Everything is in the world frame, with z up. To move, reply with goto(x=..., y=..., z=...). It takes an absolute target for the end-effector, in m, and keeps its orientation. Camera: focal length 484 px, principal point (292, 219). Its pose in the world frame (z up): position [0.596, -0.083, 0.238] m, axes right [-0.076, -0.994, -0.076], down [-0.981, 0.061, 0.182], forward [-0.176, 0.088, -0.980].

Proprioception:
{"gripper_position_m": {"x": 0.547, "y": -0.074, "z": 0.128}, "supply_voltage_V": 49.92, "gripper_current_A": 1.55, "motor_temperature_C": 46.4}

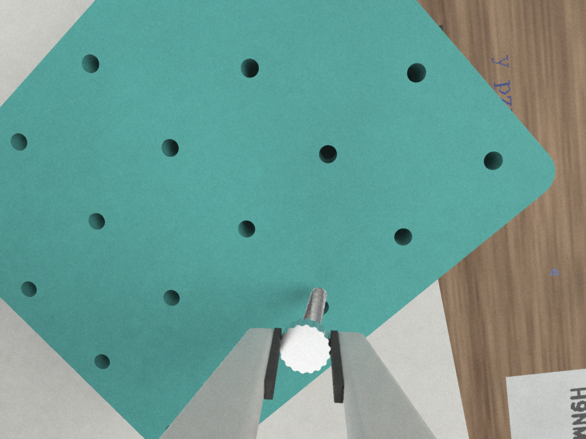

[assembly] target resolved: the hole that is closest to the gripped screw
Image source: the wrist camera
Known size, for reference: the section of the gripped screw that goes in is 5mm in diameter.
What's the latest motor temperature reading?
46.4 C
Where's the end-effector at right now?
{"x": 0.547, "y": -0.074, "z": 0.128}
